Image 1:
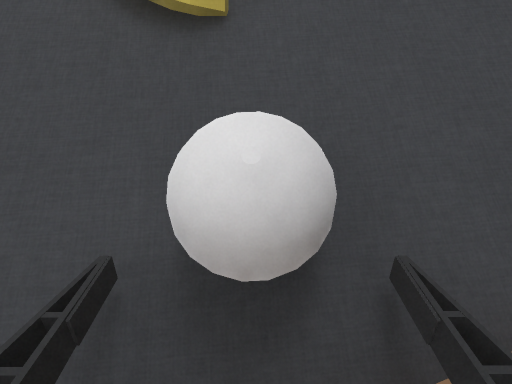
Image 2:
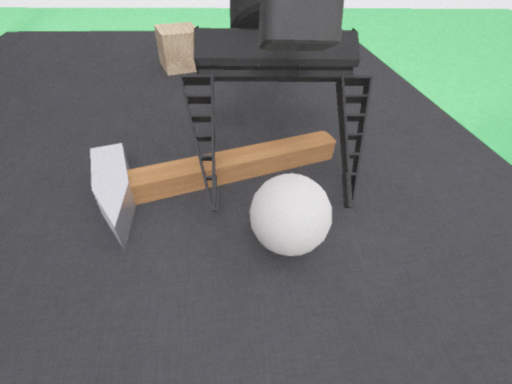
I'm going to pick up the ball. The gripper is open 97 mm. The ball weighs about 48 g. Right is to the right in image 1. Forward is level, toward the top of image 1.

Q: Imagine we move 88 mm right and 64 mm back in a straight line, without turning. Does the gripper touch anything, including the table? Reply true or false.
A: true
